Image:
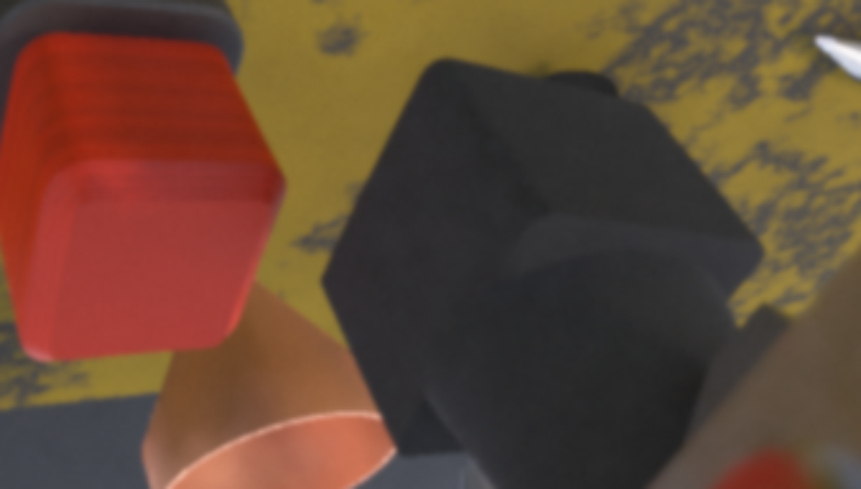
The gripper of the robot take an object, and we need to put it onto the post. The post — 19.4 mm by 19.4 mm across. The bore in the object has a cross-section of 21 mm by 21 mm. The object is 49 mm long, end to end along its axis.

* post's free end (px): x=156, y=282
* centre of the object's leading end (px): x=486, y=192
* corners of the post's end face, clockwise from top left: x=77, y=202, x=274, y=201, x=222, y=346, x=47, y=362
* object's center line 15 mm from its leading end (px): x=565, y=317
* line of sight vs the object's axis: 48 deg
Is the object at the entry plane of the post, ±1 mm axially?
yes
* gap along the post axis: 0.9 mm
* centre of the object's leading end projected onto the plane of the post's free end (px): x=481, y=185
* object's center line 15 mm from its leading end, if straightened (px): x=575, y=317
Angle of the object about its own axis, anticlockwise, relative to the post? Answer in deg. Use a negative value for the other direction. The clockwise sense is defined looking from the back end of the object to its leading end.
-1
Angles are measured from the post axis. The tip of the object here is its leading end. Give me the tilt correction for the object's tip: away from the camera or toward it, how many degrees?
Toward the camera, 2°
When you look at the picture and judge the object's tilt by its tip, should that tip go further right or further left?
The tip should go further left.
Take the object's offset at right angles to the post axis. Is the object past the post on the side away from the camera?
Yes
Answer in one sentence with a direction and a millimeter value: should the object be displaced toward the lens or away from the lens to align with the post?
It should be displaced 9.6 mm toward the lens.
